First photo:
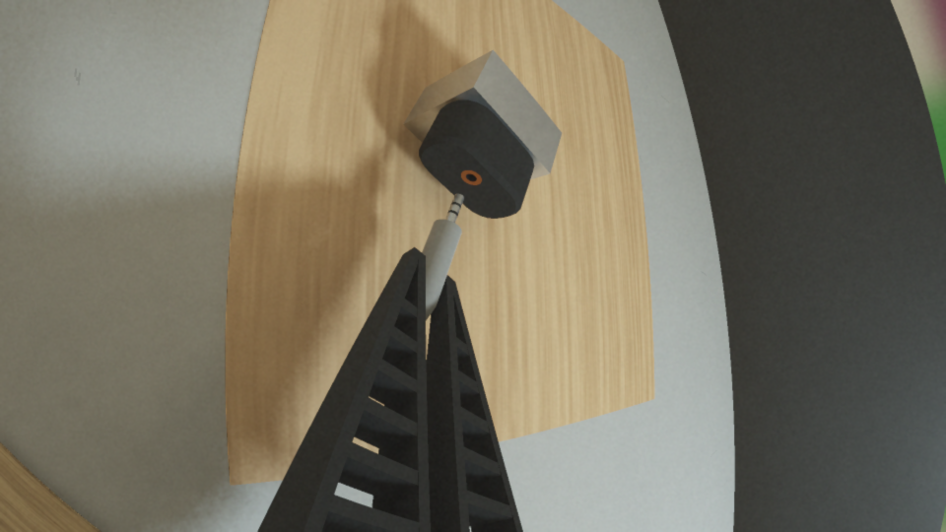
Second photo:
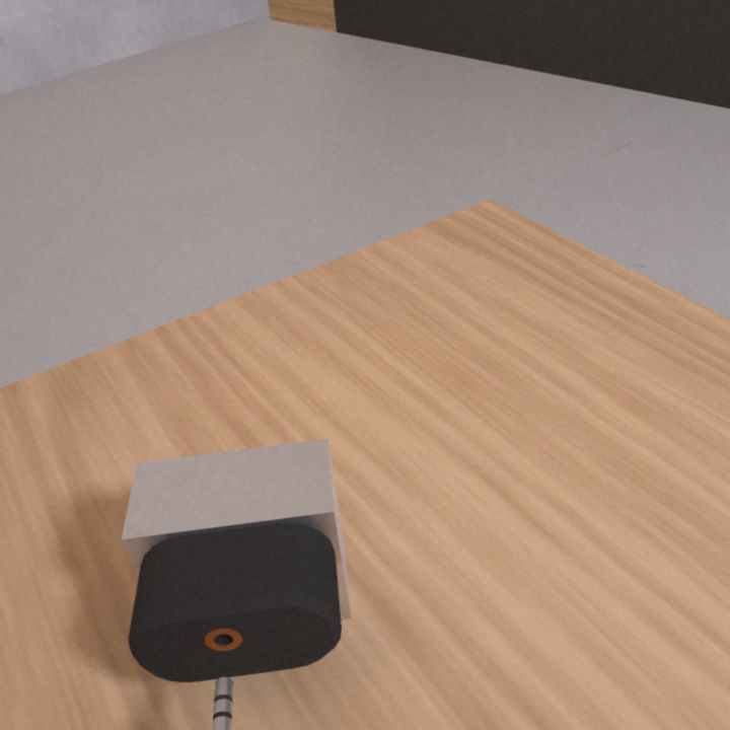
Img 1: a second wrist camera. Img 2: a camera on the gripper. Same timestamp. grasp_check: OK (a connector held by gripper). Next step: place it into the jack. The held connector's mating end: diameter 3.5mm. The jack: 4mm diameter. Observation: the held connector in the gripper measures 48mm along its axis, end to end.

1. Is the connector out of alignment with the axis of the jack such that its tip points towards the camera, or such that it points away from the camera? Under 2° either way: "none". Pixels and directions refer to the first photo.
none
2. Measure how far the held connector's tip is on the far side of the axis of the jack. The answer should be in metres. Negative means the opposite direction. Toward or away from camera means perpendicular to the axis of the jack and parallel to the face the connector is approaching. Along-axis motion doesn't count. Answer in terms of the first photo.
0.0019
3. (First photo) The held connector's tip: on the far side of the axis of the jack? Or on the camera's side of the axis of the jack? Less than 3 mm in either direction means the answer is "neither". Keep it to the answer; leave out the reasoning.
neither
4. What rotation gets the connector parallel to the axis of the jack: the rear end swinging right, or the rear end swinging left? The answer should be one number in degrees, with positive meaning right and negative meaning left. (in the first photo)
-2
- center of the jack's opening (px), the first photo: [471, 177]
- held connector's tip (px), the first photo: [459, 195]
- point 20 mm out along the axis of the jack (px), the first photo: [452, 223]
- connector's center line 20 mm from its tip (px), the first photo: [441, 243]
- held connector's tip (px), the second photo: [224, 680]
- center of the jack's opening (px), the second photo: [223, 639]
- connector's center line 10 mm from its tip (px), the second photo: [221, 728]
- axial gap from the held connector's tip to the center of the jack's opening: 0.0076 m
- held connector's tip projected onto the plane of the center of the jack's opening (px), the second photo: [226, 646]
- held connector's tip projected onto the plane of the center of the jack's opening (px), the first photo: [466, 179]
